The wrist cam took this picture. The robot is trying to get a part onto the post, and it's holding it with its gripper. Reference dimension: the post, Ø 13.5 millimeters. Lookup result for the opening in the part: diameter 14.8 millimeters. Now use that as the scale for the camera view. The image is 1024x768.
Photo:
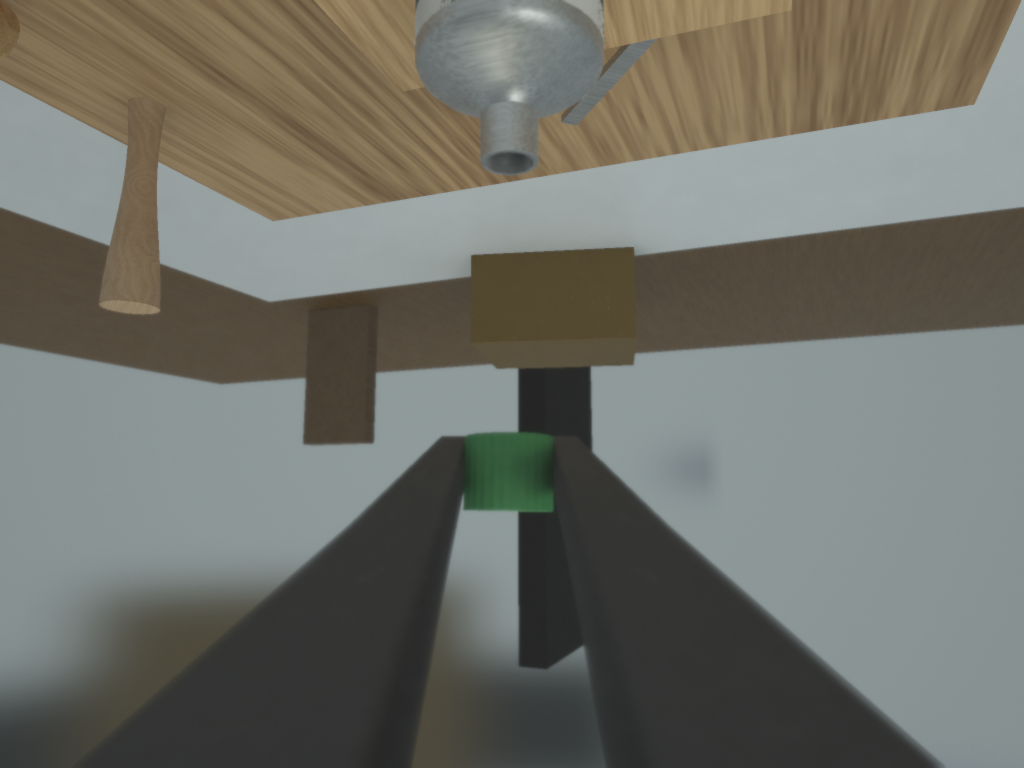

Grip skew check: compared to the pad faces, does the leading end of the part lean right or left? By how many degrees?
right, 1°

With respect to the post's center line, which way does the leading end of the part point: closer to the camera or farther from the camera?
farther

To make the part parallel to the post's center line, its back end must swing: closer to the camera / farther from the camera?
farther

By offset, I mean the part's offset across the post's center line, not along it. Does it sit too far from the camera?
No.

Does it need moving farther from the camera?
Yes.

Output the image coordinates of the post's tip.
(509, 163)

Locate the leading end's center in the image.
(509, 437)

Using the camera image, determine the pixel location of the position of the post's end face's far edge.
(509, 175)

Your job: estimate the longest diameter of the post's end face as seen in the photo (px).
58 px

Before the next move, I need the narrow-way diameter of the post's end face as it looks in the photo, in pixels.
26 px

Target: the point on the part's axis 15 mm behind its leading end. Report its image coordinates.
(508, 508)

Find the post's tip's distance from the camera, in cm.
17.5 cm

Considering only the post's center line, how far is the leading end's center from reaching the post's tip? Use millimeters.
63.6 mm

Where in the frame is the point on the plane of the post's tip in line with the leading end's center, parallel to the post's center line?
(509, 156)
